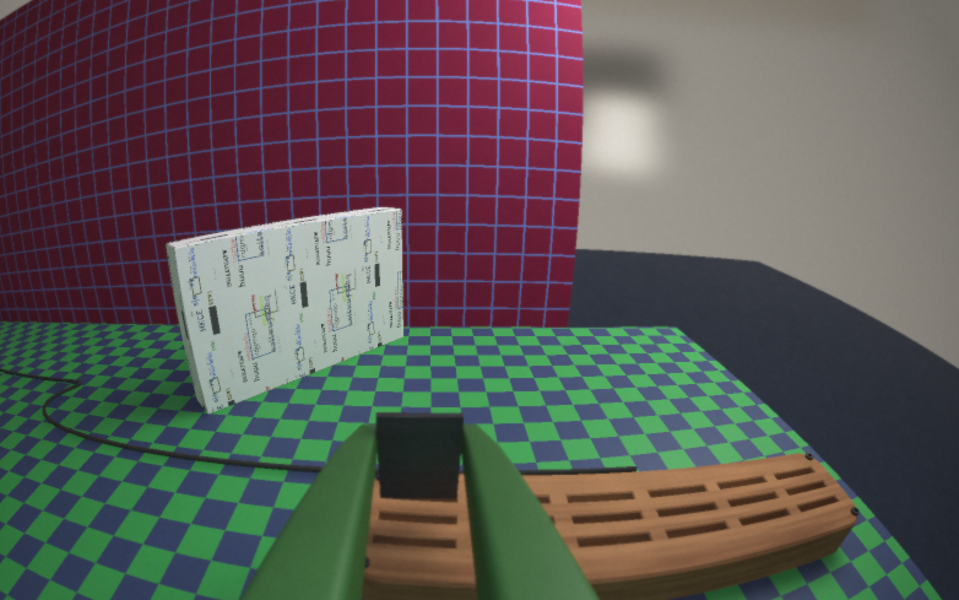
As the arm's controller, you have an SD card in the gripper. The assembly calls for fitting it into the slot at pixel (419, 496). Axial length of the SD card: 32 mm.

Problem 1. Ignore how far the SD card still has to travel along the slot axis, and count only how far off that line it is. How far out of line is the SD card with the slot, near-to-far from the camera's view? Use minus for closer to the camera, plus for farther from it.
-9.1 mm
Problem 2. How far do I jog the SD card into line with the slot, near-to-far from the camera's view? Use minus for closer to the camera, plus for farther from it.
+9.1 mm
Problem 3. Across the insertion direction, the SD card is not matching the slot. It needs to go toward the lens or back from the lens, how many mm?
Back from the lens, 9.1 mm.
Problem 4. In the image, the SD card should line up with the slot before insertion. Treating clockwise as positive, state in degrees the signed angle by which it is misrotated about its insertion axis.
-5°
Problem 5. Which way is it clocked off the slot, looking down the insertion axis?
Counterclockwise
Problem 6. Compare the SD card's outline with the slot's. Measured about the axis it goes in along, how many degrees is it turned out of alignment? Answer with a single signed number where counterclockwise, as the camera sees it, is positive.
+5 degrees
